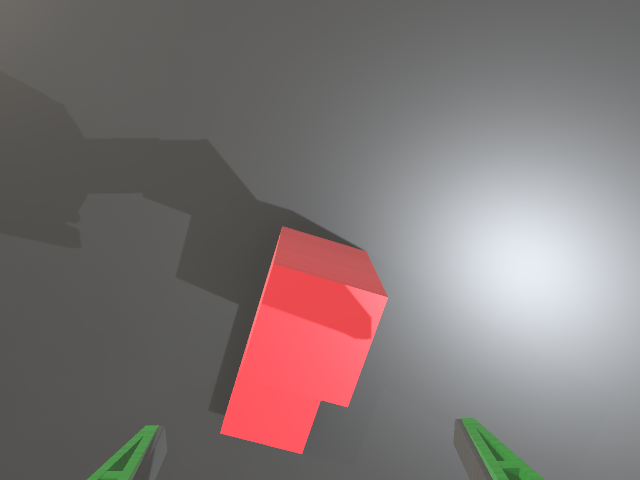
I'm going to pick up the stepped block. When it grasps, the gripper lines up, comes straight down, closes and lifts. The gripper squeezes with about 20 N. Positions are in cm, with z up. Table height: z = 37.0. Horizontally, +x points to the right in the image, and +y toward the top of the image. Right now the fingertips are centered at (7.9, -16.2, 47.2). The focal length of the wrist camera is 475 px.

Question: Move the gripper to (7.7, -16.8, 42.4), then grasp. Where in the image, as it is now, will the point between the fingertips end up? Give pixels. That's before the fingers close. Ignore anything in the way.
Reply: (306, 366)

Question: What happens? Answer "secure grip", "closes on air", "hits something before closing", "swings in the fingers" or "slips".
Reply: secure grip

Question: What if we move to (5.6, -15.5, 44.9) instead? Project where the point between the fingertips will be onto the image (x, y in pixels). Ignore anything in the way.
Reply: (237, 370)

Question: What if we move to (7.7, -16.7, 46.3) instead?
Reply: (304, 432)

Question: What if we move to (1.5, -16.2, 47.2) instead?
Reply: (73, 438)

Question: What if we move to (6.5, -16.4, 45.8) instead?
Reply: (264, 413)
